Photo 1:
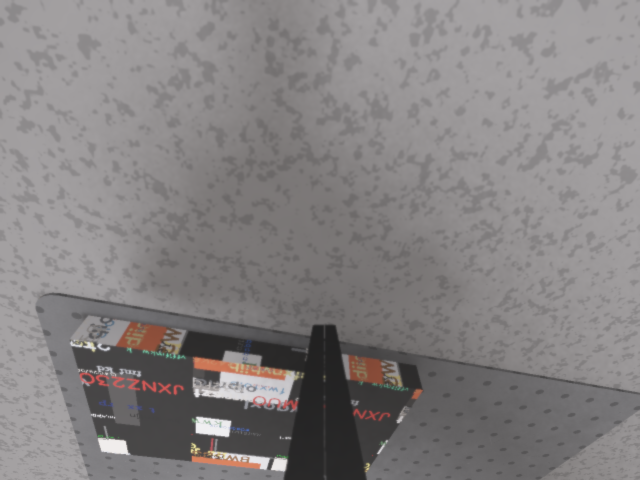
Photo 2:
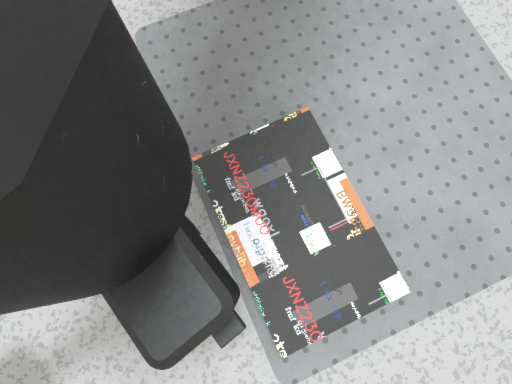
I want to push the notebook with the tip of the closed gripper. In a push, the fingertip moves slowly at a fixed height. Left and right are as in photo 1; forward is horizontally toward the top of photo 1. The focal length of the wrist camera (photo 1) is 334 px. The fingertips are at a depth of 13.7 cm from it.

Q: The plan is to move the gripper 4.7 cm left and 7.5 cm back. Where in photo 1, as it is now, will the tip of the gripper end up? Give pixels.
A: (236, 426)

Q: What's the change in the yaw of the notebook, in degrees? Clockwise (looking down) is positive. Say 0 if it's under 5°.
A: 0

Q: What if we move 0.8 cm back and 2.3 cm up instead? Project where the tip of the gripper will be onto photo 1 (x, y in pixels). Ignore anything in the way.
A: (324, 395)
